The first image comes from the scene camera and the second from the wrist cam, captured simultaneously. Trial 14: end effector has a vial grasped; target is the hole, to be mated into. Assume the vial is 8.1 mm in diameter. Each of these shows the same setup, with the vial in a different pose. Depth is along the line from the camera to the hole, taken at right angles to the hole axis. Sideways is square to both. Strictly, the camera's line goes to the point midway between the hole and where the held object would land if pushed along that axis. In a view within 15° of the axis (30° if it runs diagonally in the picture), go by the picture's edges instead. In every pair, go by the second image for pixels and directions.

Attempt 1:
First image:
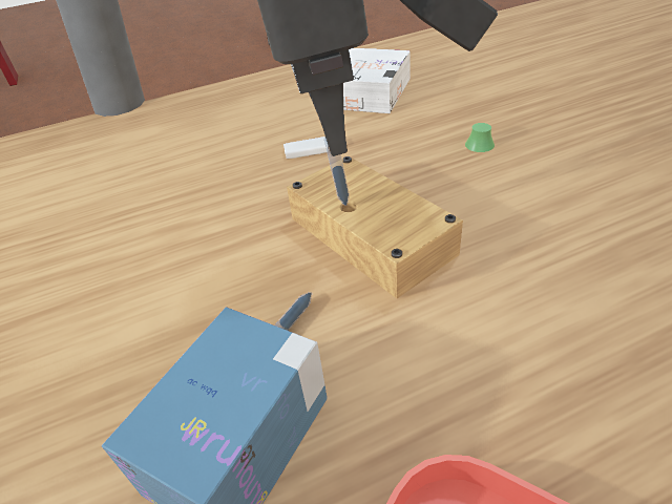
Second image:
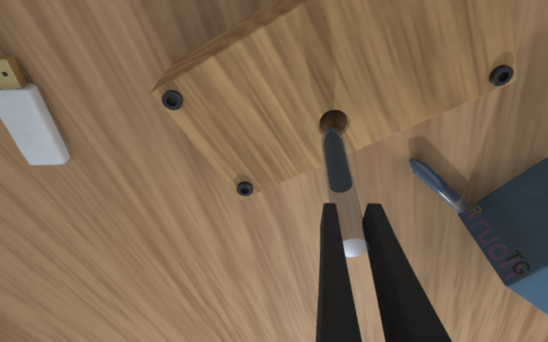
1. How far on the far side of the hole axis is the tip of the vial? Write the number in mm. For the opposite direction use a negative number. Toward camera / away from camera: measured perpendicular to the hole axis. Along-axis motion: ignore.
+1.3
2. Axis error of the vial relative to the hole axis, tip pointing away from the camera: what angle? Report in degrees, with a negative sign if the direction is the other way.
-5
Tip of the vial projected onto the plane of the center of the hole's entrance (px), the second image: x=329, y=127
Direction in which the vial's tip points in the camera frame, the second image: [0.01, -0.67, 0.74]
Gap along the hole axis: 0.9 mm

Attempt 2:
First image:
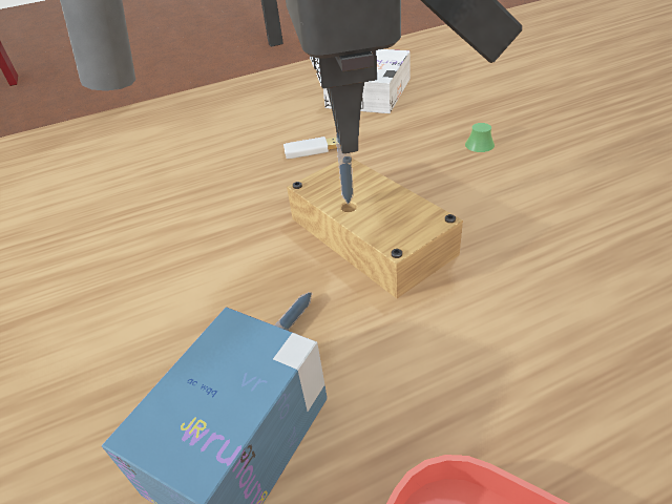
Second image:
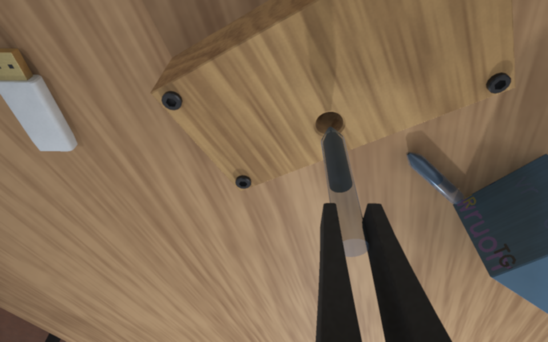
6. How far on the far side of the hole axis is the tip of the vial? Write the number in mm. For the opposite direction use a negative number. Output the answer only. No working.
0.0
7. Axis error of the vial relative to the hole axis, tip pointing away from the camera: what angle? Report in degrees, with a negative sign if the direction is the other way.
0
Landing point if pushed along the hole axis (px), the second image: x=329, y=124
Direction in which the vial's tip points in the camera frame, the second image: [0.01, -0.67, 0.74]
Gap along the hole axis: 2.7 mm

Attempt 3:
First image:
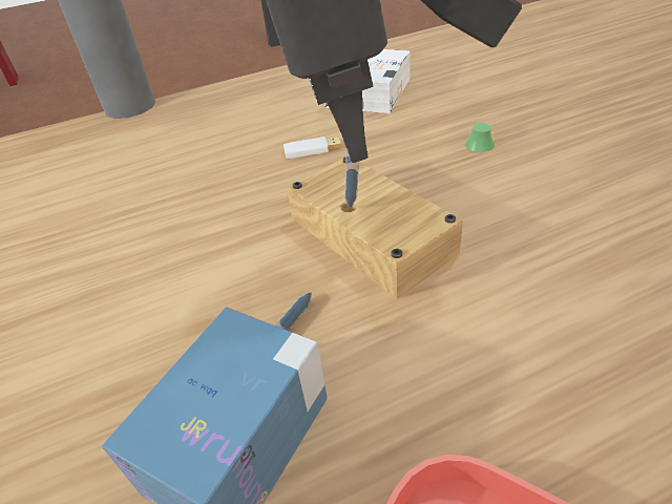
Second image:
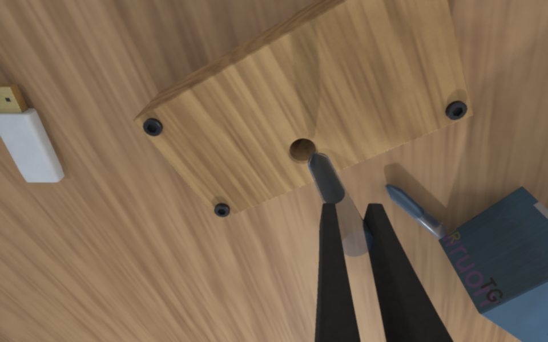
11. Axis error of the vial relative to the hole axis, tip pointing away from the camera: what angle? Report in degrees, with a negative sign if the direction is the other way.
+4
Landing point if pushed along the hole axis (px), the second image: x=313, y=150
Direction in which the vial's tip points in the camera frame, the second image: [-0.11, -0.46, 0.88]
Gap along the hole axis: 2.8 mm

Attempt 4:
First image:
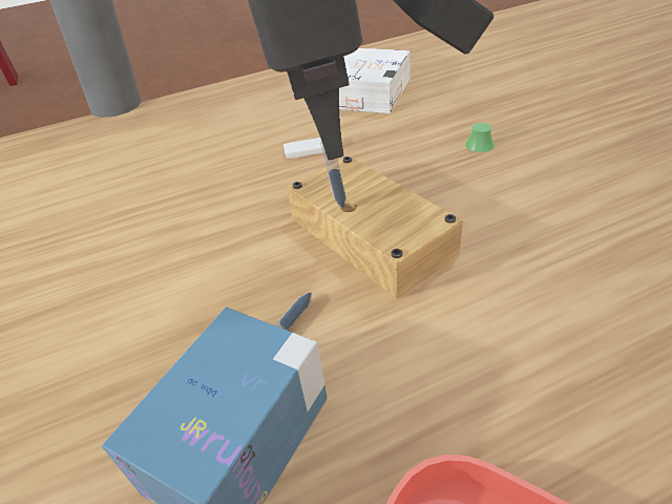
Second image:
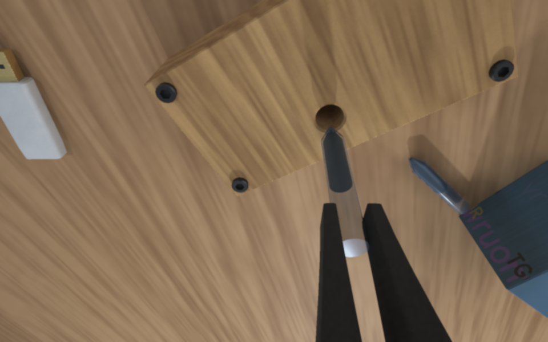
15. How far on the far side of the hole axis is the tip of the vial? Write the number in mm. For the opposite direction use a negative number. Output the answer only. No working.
+4.0
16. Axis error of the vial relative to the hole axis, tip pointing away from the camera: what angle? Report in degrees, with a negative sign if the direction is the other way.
-6
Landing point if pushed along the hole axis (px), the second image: x=330, y=128
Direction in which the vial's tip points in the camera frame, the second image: [0.01, -0.67, 0.74]
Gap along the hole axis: 0.3 mm

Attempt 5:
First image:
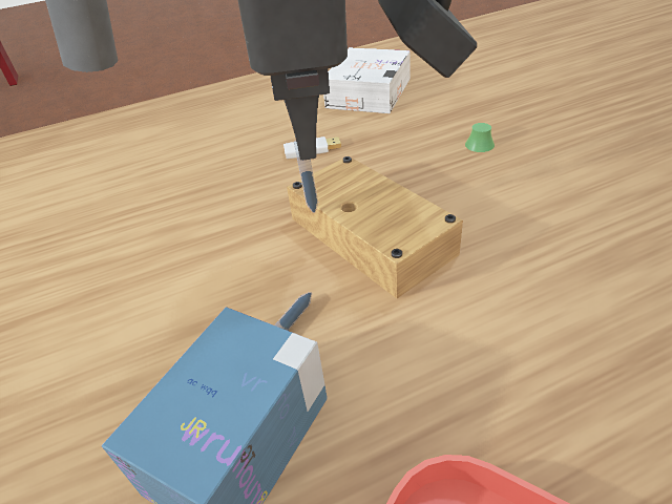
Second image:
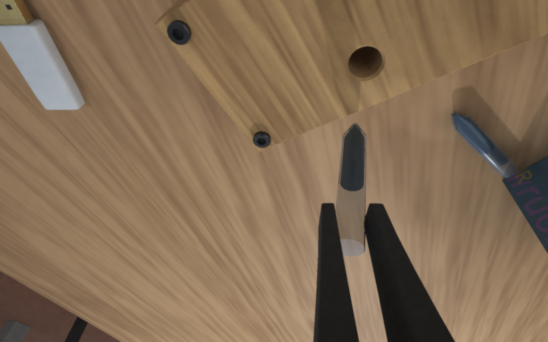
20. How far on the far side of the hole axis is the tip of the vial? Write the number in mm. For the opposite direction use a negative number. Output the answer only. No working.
+21.8
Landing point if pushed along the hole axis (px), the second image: x=355, y=124
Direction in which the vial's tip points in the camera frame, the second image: [0.20, -0.70, 0.69]
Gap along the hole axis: 0.3 mm
